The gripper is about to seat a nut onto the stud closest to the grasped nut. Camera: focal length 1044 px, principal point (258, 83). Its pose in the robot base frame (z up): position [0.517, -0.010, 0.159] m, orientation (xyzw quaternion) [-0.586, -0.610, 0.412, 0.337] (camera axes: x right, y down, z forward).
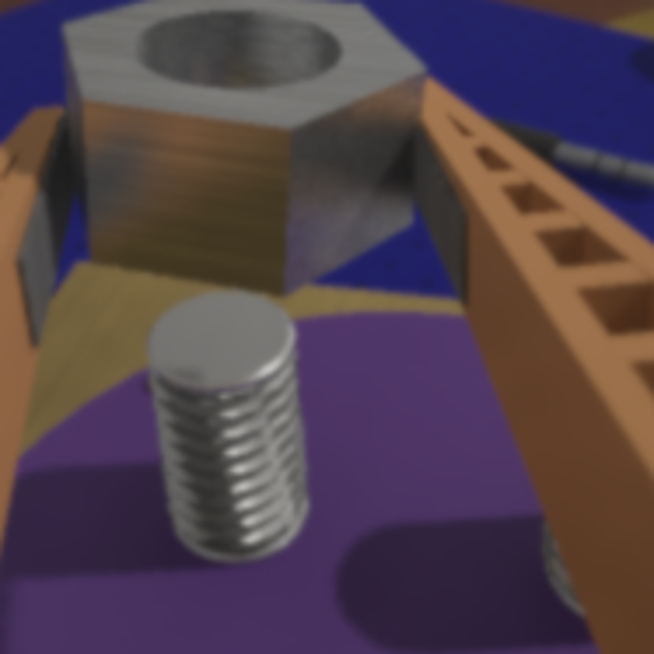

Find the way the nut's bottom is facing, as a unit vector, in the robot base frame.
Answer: [0.04, -0.09, -0.99]
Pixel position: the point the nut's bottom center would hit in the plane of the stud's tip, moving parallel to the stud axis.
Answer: (255, 415)
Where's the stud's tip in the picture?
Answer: (219, 334)
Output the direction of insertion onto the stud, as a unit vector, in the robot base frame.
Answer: [0.00, 0.00, -1.00]
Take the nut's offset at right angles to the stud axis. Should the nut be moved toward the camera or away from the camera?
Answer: away from the camera
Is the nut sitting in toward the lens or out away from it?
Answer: in
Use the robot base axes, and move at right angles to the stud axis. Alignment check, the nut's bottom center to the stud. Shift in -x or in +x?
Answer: -x
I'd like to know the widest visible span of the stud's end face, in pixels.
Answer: 139
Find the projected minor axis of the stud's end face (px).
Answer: 90
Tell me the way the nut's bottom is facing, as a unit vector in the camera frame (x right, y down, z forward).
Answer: [-0.02, 0.91, 0.41]
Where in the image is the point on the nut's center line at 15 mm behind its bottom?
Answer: (236, 88)
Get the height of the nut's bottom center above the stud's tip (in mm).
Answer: 36
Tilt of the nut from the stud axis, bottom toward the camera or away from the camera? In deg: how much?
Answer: 1.3 degrees toward
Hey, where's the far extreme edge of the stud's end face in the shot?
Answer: (216, 292)
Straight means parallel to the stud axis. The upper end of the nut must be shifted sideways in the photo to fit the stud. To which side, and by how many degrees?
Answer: Left, 5.7°
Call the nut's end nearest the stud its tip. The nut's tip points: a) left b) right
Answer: a
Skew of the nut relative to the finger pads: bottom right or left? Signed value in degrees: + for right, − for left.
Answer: -5.5
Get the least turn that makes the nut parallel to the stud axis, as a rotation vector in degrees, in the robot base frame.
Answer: [5, 2, 0]
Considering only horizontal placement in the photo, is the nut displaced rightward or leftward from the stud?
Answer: It's displaced rightward.
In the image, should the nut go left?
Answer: Yes
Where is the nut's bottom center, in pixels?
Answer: (234, 197)
